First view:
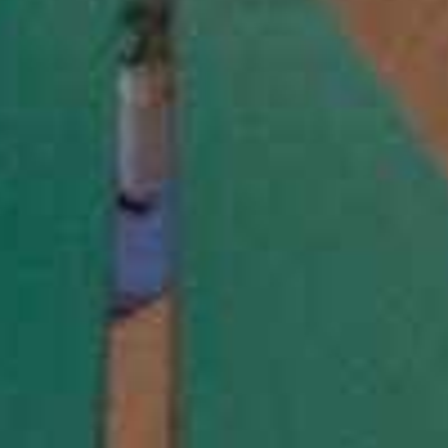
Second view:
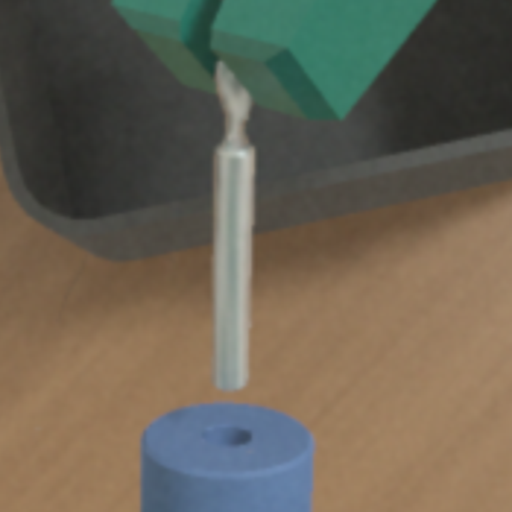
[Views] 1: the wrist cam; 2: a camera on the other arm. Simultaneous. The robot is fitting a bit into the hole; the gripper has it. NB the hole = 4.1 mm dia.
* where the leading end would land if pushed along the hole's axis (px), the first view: (136, 187)
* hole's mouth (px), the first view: (137, 185)
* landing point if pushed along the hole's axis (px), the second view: (228, 435)

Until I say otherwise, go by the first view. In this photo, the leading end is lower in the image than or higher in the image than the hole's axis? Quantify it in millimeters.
lower, 0.1 mm
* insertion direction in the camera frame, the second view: [-0.01, 0.96, 0.28]
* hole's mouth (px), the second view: (227, 435)
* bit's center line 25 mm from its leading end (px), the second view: (235, 100)
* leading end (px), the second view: (229, 383)
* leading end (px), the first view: (143, 178)
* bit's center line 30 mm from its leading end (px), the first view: (146, 34)
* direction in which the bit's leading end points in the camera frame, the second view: [-0.01, 0.89, 0.45]
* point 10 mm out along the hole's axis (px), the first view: (152, 167)
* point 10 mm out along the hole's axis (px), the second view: (229, 323)

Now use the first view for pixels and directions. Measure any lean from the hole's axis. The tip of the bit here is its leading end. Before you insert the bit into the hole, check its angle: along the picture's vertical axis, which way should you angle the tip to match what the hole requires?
Up

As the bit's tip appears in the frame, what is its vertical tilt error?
Tip tilted down

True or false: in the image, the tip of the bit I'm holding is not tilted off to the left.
True

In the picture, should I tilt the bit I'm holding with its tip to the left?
Yes
